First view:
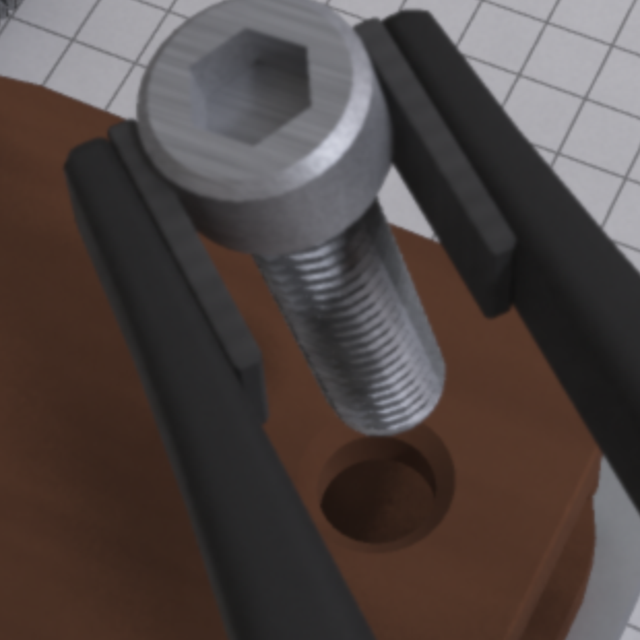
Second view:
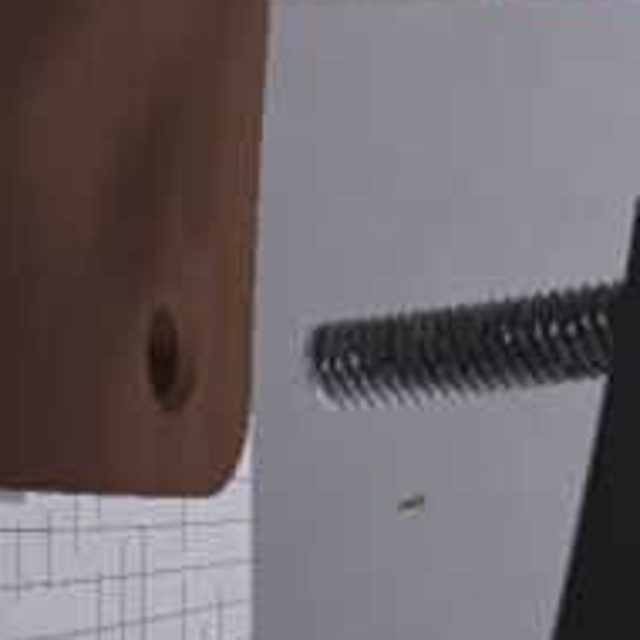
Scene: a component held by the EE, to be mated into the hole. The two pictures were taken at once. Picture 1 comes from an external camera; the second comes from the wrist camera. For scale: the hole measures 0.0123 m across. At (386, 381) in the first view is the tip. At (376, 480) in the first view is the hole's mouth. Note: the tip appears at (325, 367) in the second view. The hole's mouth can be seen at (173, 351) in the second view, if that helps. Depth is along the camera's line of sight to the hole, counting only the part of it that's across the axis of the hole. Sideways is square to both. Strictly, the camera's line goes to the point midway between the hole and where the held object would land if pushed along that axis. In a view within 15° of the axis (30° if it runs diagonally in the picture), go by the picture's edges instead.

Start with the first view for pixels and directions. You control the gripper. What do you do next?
Swing the component's tail end 10 deg to the right and 4 deg away from the viewer, pivoting on its tip. Shift the component 1.5 mm to the left and 0.7 mm toward the viewer. Then push it straight in.
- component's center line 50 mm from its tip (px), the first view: (268, 126)
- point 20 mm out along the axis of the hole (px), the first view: (370, 387)
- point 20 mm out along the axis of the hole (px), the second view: (323, 359)
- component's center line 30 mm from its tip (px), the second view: (557, 337)
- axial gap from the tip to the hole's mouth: 19.8 mm
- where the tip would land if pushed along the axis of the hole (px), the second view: (177, 360)
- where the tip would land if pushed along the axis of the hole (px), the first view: (390, 473)
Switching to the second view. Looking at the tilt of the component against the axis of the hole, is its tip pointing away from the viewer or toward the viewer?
away
